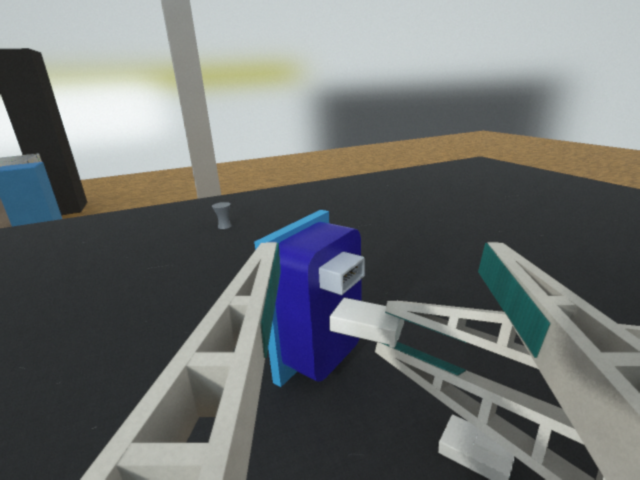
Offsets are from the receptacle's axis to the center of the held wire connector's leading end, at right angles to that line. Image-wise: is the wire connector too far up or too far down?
Too far down
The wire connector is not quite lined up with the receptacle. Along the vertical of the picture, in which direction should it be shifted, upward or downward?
Upward
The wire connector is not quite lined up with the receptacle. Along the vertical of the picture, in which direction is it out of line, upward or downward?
Downward
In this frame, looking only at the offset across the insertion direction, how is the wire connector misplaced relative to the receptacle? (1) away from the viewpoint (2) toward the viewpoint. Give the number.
2
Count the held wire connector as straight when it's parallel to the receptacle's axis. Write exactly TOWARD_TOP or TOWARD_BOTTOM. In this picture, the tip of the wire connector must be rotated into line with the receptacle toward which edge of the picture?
TOWARD_TOP
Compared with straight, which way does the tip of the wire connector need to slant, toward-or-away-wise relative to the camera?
Away from the camera
